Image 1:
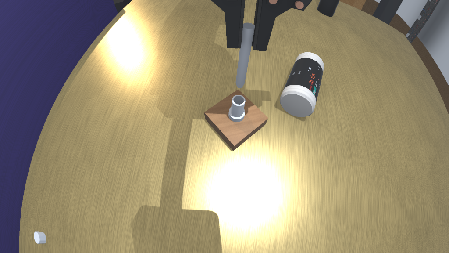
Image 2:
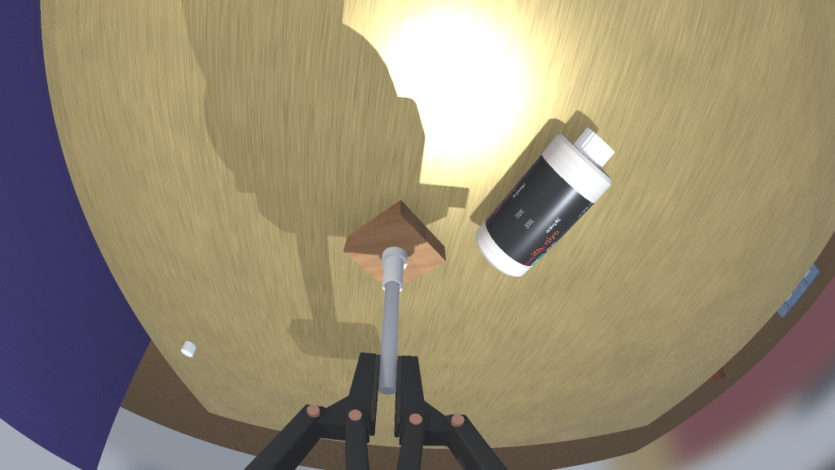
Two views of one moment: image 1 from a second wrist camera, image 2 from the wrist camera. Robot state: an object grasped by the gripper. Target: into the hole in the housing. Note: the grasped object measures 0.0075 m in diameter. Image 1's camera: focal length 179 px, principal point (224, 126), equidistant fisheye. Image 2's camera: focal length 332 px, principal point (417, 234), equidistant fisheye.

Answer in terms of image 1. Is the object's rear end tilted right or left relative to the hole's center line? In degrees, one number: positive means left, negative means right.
-1
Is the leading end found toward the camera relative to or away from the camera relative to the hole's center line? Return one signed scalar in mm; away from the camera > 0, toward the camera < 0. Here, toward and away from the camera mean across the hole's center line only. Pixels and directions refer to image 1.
+9.9
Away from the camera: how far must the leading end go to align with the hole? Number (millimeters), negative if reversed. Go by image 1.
-9.9
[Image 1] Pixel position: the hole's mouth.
(238, 100)
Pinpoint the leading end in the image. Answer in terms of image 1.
(239, 86)
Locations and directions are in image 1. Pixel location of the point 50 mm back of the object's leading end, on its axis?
(246, 39)
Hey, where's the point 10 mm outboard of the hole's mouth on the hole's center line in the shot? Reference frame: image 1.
(239, 93)
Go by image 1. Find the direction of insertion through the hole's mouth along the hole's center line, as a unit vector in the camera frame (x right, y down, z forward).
[-0.02, 0.44, 0.90]
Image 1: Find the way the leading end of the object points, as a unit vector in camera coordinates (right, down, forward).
[-0.03, 0.43, 0.90]
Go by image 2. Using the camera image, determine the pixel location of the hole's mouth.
(392, 287)
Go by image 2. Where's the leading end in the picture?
(392, 283)
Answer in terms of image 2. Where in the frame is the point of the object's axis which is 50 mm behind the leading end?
(388, 368)
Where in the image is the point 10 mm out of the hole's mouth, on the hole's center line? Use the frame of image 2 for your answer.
(391, 300)
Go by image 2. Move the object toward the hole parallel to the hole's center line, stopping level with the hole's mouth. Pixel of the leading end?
(393, 274)
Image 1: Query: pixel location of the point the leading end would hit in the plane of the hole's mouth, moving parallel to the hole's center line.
(238, 90)
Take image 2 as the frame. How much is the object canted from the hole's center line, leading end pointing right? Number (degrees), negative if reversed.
-1
